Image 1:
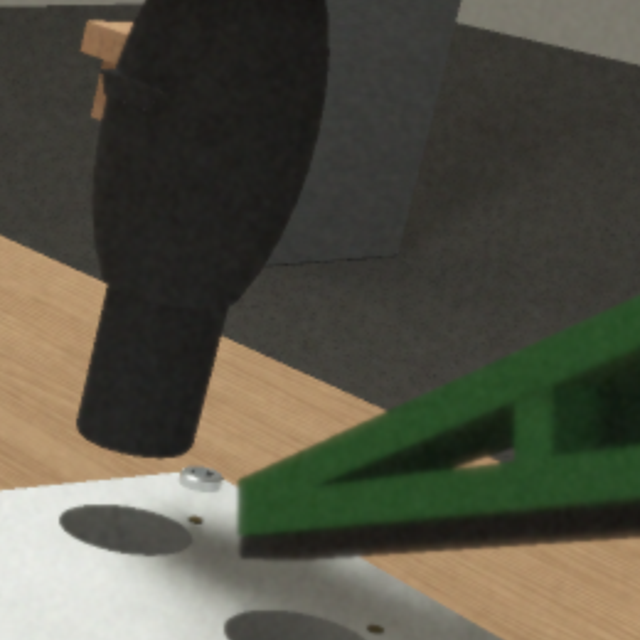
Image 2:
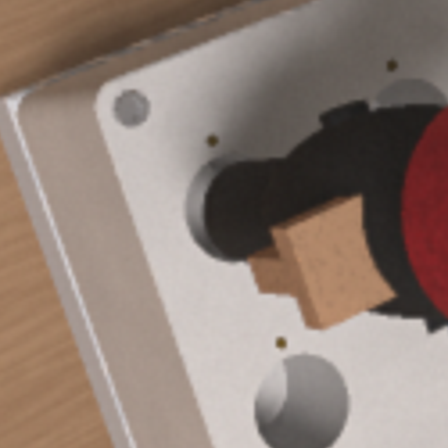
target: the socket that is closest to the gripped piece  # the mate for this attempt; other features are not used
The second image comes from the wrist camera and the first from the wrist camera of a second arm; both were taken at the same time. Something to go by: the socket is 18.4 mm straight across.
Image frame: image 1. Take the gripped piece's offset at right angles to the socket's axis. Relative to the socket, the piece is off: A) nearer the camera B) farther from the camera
B
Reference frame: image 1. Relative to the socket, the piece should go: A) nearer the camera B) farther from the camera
A
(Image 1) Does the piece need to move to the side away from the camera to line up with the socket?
No
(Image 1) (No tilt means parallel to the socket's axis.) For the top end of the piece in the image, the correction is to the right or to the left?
left
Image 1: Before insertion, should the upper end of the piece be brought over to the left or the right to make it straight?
left
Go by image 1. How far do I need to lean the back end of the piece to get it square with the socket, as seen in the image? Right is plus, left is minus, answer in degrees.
-2°
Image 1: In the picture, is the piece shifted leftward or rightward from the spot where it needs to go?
It's shifted leftward.
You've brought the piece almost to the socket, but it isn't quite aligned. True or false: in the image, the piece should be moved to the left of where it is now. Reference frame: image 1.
False
